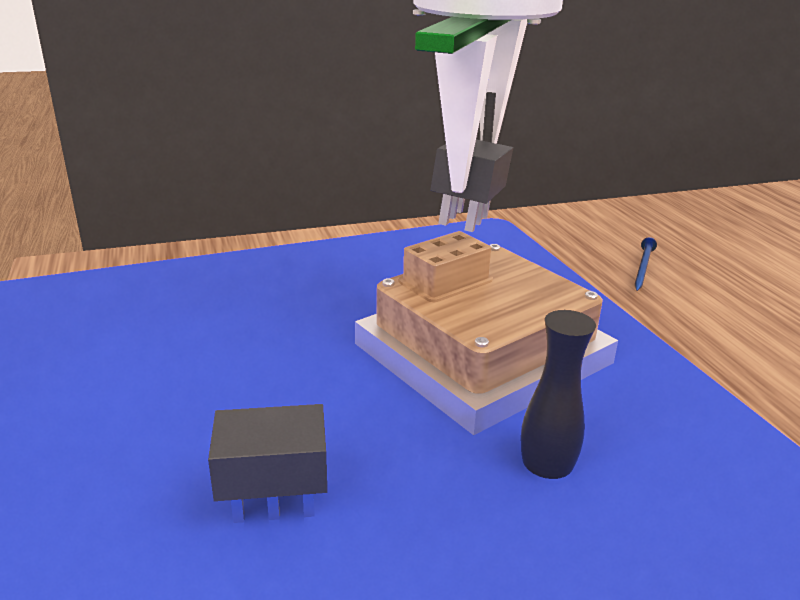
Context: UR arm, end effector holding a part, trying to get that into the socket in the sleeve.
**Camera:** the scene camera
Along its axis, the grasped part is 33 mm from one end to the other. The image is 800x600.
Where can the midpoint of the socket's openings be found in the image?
[447, 247]
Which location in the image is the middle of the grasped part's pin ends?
[463, 220]
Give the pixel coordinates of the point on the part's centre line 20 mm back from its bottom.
[471, 177]
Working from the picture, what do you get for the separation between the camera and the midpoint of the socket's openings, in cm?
32.9 cm
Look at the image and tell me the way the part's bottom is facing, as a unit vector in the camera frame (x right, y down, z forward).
[-0.14, 0.91, 0.40]
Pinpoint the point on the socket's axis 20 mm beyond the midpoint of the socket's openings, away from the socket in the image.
[450, 205]
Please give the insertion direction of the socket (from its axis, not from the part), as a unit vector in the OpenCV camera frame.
[-0.02, 0.88, 0.48]
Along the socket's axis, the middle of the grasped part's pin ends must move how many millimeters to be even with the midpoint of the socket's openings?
11.2 mm
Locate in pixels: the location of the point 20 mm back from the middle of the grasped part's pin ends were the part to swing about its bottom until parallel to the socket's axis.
[466, 178]
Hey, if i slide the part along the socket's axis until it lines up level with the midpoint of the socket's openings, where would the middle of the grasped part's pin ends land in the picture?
[461, 243]
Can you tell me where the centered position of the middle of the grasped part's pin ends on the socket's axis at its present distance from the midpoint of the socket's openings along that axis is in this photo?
[449, 224]
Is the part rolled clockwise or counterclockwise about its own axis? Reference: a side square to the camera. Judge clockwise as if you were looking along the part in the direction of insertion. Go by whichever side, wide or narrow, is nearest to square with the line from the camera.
clockwise
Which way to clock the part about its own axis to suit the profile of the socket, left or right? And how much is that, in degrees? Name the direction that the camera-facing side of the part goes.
32° left
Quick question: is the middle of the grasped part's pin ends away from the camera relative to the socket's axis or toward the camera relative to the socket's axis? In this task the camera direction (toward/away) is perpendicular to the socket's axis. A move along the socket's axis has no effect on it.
away
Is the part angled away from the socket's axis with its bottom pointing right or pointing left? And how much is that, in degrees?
6° left
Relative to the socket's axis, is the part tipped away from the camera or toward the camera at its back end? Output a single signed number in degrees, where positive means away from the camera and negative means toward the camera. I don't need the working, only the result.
+6
